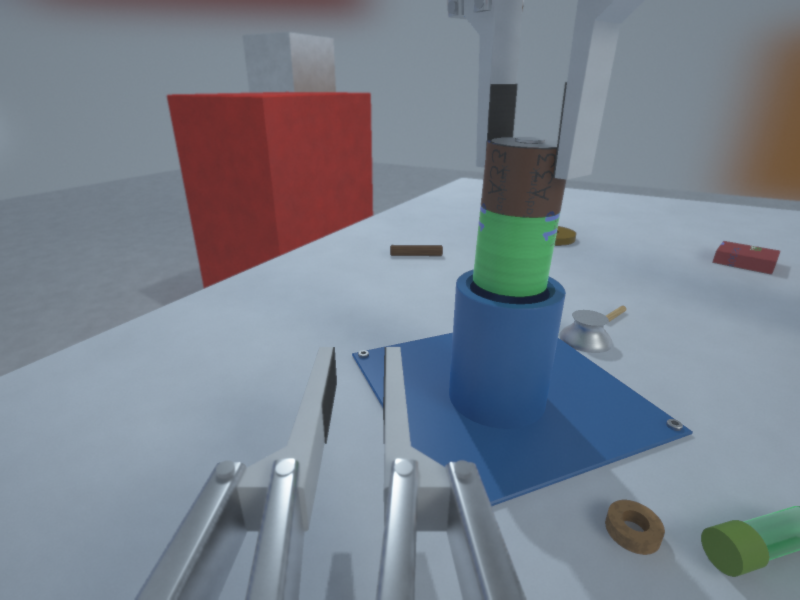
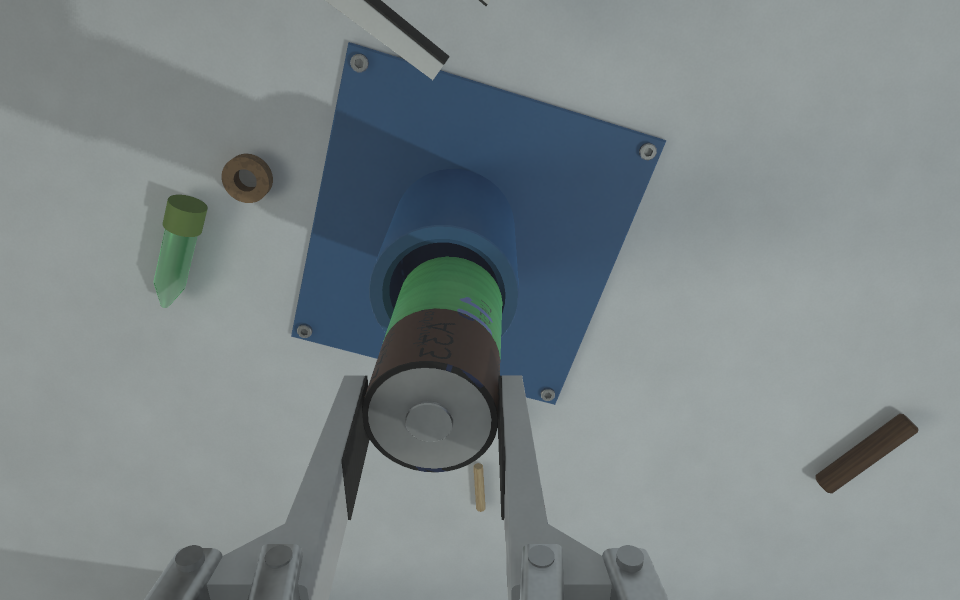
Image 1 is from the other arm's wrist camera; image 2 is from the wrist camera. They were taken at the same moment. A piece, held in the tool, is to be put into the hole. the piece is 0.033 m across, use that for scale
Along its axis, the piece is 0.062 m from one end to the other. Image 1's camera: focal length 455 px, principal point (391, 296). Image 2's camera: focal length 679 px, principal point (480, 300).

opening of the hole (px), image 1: (509, 285)
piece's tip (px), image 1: (509, 281)
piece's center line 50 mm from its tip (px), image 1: (525, 170)
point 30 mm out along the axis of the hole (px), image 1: (517, 220)
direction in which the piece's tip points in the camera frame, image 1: [-0.02, 0.90, 0.44]
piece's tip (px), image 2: (450, 303)
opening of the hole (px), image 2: (443, 296)
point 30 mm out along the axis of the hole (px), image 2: (436, 344)
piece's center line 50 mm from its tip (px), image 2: (434, 393)
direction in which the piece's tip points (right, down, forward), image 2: [0.05, -0.45, 0.89]
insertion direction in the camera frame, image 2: [0.02, -0.45, 0.89]
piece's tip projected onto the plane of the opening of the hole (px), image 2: (450, 302)
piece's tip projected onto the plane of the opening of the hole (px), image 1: (508, 282)

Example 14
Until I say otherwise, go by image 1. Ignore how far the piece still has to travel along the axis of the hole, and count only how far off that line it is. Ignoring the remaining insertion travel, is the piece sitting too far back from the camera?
Yes.

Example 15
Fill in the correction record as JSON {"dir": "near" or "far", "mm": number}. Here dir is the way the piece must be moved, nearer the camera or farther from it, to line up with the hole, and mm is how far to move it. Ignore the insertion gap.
{"dir": "near", "mm": 3.2}

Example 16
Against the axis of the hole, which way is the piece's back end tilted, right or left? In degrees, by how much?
right, 1°

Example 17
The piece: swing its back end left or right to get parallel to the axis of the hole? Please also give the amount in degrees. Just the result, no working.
left, 1°

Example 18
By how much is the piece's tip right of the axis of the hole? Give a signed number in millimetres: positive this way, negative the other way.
-0.4

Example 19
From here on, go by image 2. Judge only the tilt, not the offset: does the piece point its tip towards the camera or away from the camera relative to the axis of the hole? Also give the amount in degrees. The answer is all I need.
towards, 1°
